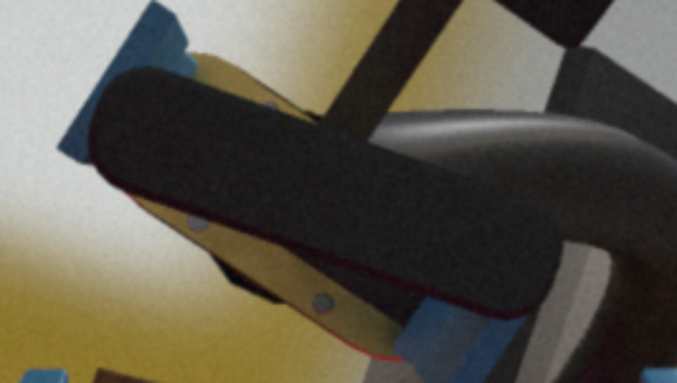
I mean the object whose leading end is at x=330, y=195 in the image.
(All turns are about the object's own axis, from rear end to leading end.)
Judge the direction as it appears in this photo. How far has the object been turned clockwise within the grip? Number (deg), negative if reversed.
-15

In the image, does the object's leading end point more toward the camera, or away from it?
Toward

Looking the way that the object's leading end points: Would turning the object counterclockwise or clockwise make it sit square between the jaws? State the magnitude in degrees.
Counterclockwise, 15°

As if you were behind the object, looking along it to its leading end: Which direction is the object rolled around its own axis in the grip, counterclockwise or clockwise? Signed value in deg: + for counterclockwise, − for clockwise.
-15
